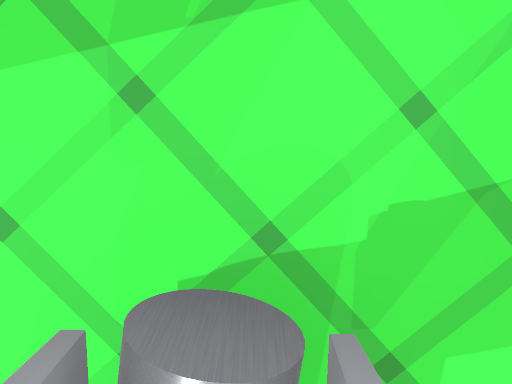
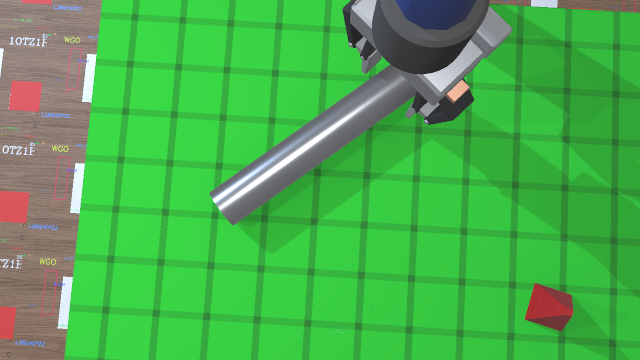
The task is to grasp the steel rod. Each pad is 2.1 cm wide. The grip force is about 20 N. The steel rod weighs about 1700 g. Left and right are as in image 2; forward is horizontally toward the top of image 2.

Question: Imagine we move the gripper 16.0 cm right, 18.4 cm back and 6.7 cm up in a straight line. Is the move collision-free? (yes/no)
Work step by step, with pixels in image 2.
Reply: Path of the gripper's tip: (392, 87) to (610, 295)
Height above the table: 1.5 cm to 8.2 cm
After 0.7 cm, a finger hits the steel rod at (370, 78).
Answer: no
